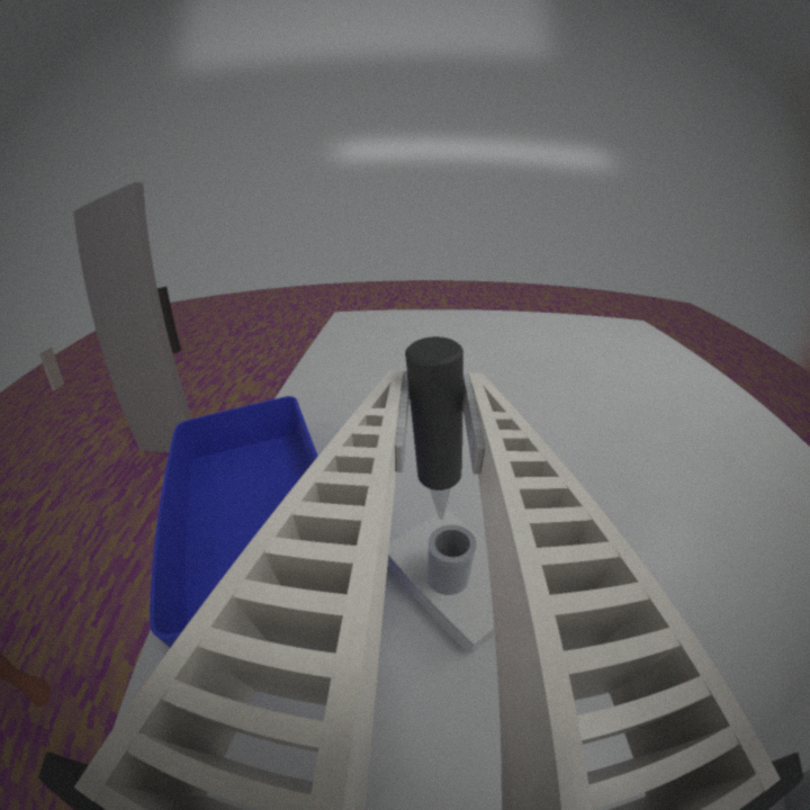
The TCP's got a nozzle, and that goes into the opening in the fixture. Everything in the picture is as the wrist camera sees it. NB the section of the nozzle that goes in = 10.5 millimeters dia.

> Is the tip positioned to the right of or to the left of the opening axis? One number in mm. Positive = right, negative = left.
-6.2
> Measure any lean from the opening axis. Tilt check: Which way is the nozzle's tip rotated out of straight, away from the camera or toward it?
The tip is rotated 7° away from the camera.
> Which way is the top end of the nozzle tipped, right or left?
It's tipped left.
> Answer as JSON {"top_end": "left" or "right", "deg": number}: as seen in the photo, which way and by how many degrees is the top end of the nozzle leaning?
{"top_end": "left", "deg": 3}
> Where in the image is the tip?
(441, 517)
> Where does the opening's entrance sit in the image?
(452, 543)
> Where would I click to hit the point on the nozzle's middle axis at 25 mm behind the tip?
(439, 480)
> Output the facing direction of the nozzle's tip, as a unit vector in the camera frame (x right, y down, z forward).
[0.09, 0.80, 0.59]
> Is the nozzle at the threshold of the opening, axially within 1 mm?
no
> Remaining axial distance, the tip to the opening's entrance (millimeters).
17.9 mm
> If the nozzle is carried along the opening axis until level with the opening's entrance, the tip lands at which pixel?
(439, 542)
